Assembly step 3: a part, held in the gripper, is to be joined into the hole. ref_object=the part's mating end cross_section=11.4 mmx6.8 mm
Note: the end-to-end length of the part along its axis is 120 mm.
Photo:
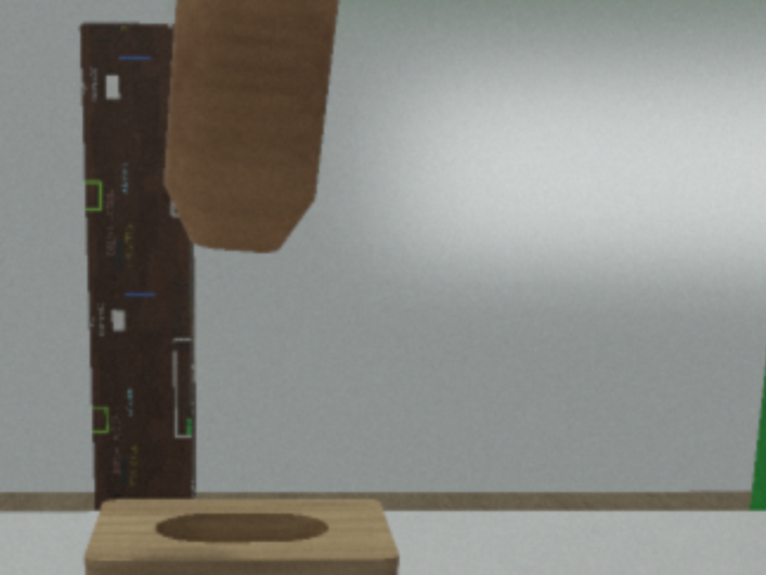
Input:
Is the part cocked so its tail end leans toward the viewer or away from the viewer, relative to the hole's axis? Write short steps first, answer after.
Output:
If it were straight, the part would be seen about 86° from end-on
It's seen about 75° from end-on
Its tail end leans 86 - 75 = 11° toward the viewer, so its leading end points away from the viewer
=> toward

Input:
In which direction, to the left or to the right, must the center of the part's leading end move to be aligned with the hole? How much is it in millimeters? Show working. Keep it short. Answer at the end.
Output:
Leading end at [235, 243], hole at [241, 527]
Gap along the axis ≈ 20.6 mm
Pushed straight in, it lands at [237, 509]
Its miss has a component of 4.4 px to the left
Scale that way ≈ 12.66 px/mm
Offset = 4.4 / 12.66 = 0.3 mm
=> 0.3 mm right

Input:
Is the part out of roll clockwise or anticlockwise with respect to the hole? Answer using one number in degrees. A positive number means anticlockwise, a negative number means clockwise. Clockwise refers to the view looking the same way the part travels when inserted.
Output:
5

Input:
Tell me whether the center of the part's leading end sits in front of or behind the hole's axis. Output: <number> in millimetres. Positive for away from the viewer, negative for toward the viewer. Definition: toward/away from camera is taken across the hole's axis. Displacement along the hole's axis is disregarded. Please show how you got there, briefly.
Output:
Leading end at [235, 243], hole at [241, 527]
Gap along the axis ≈ 20.6 mm
Pushed straight in, it lands at [237, 509]
Its miss has a component of 17.5 px away from the viewer
Scale that way ≈ 3.15 px/mm
Offset = 17.5 / 3.15 = 5.6 mm
=> 5.6

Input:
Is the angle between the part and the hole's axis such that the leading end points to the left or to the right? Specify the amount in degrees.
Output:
6 deg left

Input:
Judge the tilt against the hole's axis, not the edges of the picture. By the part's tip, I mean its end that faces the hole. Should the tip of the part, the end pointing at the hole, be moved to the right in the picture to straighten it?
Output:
Yes

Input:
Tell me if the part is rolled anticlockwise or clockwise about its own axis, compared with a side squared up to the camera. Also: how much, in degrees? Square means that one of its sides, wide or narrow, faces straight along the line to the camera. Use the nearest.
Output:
6 deg anticlockwise
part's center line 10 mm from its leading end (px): [248, 104]
